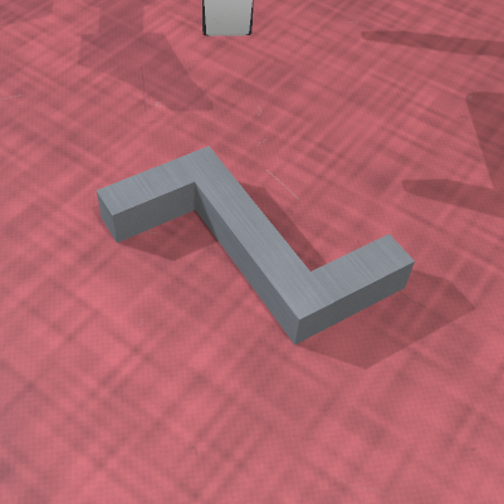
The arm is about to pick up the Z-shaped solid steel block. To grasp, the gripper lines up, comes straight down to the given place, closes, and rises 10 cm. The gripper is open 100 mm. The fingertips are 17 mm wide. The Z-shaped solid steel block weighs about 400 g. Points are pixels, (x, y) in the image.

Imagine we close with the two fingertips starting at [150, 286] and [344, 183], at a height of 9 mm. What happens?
It's held firmly, and lifts cleanly.
